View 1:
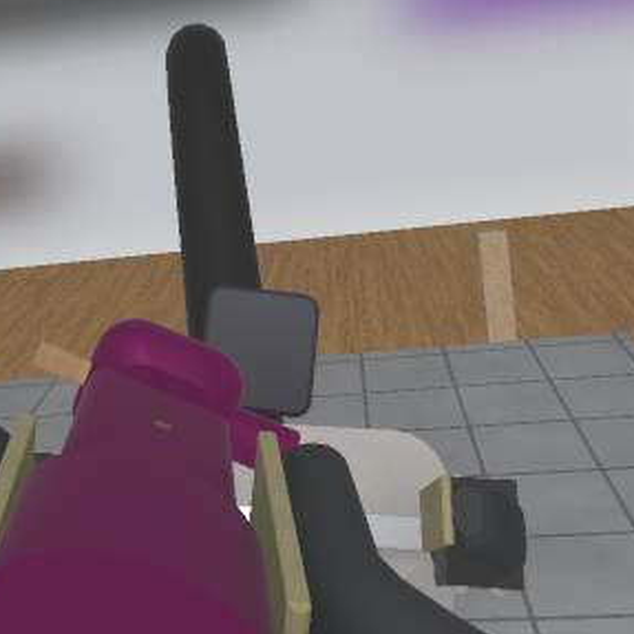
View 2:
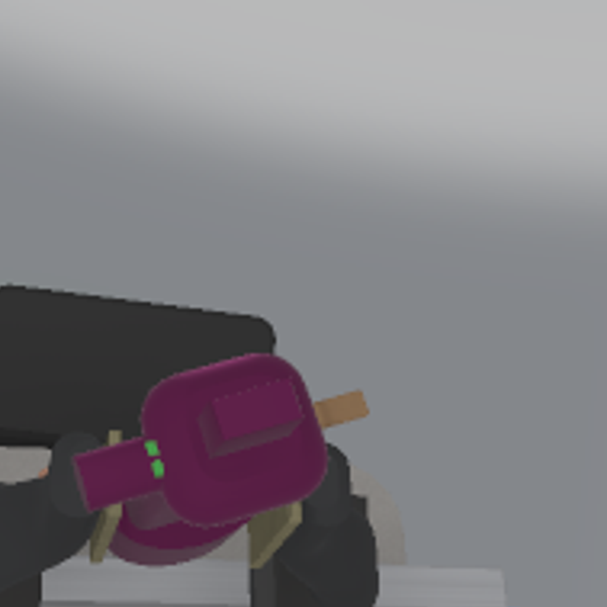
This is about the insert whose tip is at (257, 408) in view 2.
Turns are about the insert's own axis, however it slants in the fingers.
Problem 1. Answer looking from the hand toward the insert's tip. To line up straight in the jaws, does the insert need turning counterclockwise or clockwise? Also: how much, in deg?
Counterclockwise, 18°

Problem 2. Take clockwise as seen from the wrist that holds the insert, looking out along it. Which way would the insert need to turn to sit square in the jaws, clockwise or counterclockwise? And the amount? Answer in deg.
Counterclockwise, 18°

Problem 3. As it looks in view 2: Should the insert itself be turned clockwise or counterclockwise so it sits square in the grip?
Clockwise

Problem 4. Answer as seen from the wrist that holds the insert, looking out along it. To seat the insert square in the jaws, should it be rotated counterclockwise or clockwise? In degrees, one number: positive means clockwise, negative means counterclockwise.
-18
